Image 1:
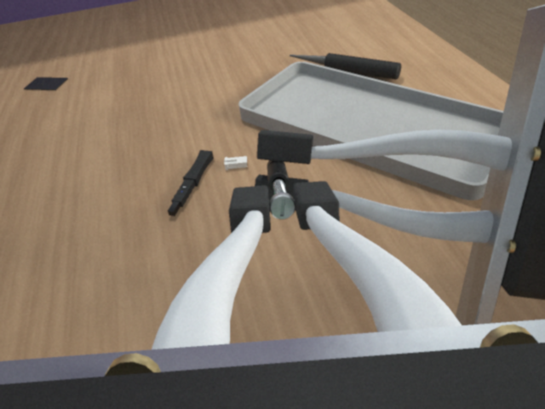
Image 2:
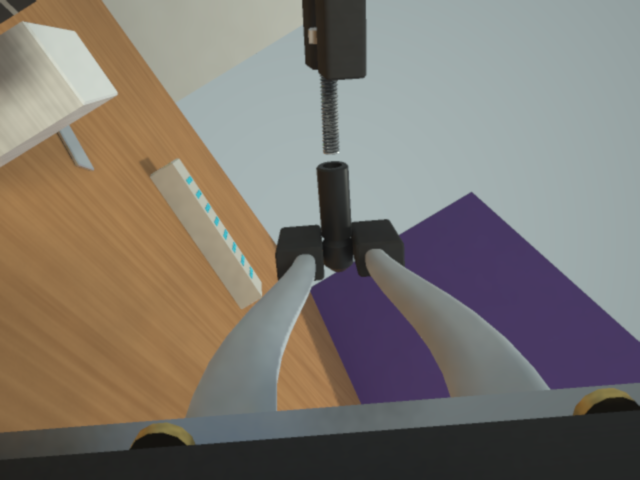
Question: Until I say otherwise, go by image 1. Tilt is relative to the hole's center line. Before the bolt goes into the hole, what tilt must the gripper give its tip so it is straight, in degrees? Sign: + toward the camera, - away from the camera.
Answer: +2°
